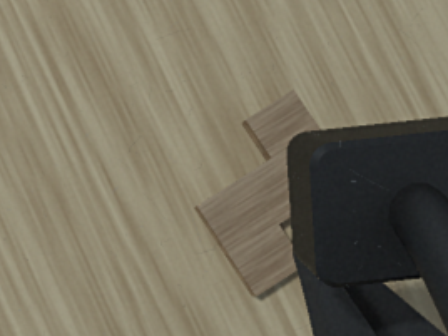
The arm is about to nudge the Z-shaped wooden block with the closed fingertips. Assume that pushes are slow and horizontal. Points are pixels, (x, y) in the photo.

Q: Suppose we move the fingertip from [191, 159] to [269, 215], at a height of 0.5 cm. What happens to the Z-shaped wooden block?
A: It slides, and turns counterclockwise by about 40° (seen from above).
